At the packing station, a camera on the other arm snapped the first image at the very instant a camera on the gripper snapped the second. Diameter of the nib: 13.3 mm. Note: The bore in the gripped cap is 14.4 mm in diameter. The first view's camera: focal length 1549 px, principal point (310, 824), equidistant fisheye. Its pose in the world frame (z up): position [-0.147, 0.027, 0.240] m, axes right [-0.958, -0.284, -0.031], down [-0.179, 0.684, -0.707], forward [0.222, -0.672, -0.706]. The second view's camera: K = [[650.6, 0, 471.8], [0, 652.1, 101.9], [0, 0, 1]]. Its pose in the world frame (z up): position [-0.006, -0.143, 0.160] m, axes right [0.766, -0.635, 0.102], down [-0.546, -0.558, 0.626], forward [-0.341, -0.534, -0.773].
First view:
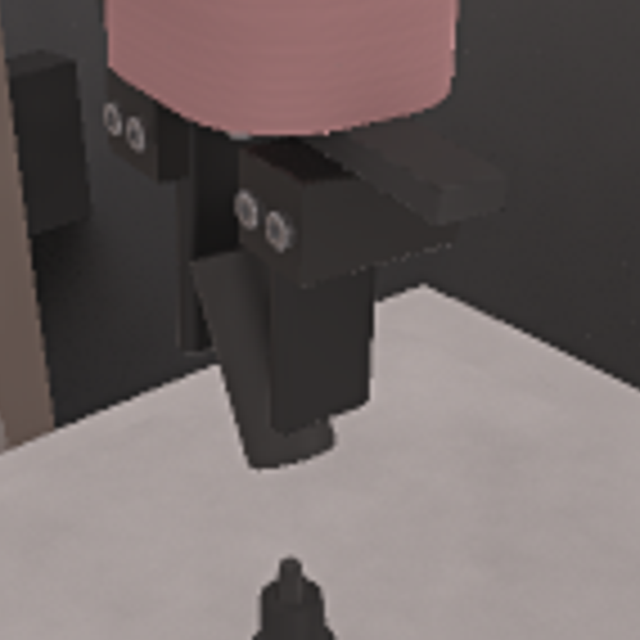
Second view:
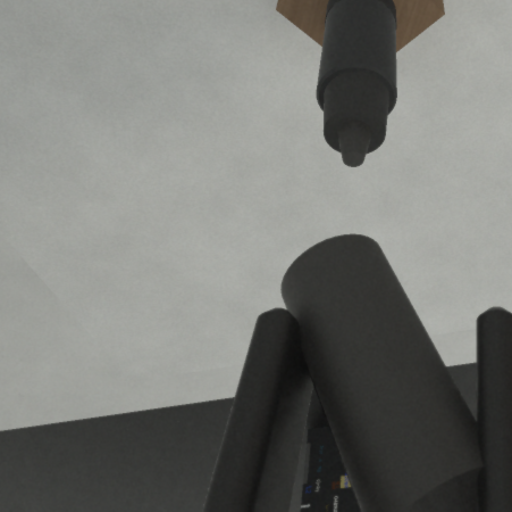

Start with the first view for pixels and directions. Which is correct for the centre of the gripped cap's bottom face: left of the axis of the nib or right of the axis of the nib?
right

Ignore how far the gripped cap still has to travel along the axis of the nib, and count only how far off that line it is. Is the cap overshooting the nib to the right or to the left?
right

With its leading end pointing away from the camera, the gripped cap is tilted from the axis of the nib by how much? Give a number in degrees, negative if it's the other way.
-19

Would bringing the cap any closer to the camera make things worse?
Yes

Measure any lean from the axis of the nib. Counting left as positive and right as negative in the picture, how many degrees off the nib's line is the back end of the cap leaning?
12°

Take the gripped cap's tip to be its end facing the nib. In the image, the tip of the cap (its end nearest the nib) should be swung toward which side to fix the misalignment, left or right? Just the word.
left
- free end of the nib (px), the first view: (289, 563)
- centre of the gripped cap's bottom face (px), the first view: (292, 455)
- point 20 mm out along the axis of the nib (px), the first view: (285, 473)
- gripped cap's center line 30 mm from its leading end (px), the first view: (247, 294)
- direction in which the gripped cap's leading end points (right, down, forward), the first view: [0.26, 0.87, 0.42]
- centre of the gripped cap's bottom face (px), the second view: (332, 272)
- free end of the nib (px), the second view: (353, 159)
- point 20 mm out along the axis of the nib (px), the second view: (348, 245)
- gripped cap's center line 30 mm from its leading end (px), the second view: (413, 447)
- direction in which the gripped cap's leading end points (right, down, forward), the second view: [-0.48, -0.54, 0.69]
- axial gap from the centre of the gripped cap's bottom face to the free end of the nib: 24.9 mm
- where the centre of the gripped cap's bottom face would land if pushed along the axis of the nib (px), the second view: (341, 161)
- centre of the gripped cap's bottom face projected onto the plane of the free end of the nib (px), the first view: (297, 568)

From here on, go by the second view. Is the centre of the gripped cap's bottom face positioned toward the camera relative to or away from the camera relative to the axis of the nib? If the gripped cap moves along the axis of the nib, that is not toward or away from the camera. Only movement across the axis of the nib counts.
away
